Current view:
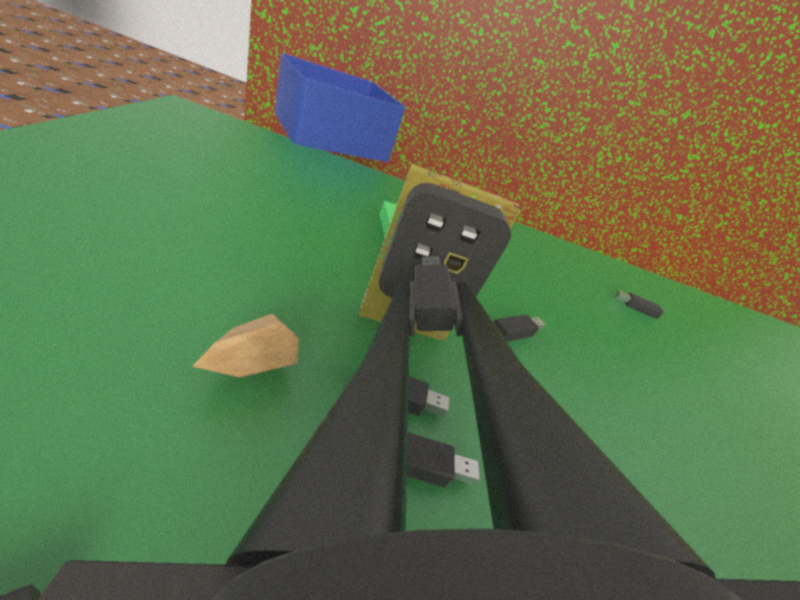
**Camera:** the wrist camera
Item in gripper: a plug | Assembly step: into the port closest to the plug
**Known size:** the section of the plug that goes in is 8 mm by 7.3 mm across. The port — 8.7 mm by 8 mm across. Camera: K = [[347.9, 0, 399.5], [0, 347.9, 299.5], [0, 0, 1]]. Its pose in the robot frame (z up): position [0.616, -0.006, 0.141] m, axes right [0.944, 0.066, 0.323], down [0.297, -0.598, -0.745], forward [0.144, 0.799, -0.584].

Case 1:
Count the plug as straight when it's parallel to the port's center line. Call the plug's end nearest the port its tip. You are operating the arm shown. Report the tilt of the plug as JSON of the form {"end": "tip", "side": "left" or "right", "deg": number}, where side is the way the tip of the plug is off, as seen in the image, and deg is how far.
{"end": "tip", "side": "left", "deg": 2}

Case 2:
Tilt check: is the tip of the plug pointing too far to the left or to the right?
left

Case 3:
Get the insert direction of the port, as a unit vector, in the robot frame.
[0.00, 1.00, 0.00]

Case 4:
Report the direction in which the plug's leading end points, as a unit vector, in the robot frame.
[0.00, 1.00, -0.08]

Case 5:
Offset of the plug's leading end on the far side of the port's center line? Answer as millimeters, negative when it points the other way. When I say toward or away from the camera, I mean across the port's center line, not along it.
+2.7

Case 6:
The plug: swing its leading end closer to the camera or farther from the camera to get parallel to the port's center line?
Closer

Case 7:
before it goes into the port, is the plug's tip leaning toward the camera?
no

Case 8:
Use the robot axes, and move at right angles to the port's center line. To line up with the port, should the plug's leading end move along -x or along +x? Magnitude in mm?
-x, 4.6 mm

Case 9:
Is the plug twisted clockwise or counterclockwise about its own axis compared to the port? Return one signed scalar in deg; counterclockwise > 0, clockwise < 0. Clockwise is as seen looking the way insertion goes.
+21

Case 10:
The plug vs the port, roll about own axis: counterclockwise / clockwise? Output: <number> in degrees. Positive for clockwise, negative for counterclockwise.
-21
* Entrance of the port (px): x=422, y=252
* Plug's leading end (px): x=430, y=263
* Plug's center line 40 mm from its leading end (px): x=434, y=309
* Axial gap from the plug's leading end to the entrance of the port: 5.4 mm
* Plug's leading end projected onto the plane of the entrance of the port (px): x=430, y=257
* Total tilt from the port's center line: 5 degrees
